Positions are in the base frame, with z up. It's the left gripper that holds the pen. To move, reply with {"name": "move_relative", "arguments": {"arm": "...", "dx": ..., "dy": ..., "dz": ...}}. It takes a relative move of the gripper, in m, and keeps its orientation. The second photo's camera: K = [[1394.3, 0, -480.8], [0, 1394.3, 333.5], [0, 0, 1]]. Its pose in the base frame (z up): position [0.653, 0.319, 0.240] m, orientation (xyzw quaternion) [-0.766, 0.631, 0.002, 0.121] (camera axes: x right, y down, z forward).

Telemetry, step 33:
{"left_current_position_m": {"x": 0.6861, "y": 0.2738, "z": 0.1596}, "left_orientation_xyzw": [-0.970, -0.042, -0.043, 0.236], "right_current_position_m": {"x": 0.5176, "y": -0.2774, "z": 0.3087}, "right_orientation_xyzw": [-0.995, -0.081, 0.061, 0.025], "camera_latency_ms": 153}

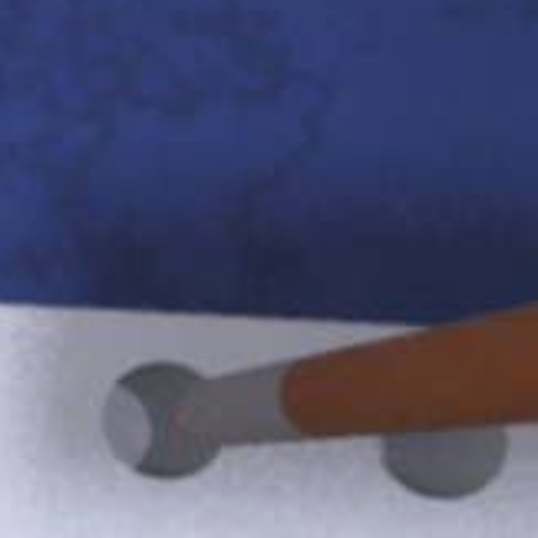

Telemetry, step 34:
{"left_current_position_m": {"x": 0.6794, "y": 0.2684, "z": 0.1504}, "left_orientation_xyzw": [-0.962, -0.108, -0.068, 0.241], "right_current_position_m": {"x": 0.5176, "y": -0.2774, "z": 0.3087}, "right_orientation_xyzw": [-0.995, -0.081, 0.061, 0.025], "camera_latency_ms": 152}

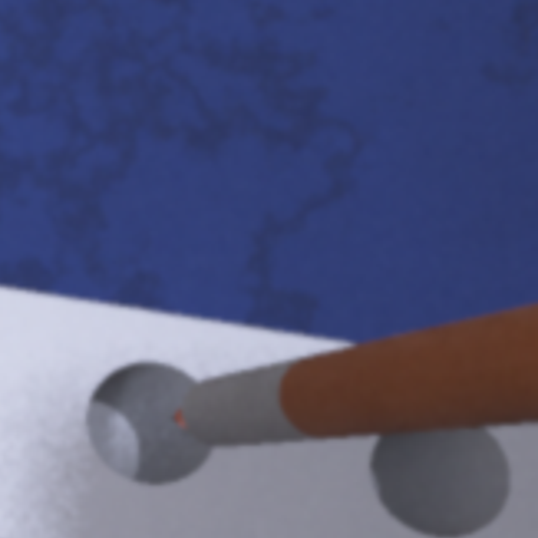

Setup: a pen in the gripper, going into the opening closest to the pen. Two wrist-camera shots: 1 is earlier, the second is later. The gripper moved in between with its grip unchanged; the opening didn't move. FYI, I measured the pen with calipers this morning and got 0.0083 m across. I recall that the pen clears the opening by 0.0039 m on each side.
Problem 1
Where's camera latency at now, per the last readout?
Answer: 152 ms
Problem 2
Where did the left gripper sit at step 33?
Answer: {"x": 0.6861, "y": 0.2738, "z": 0.1596}
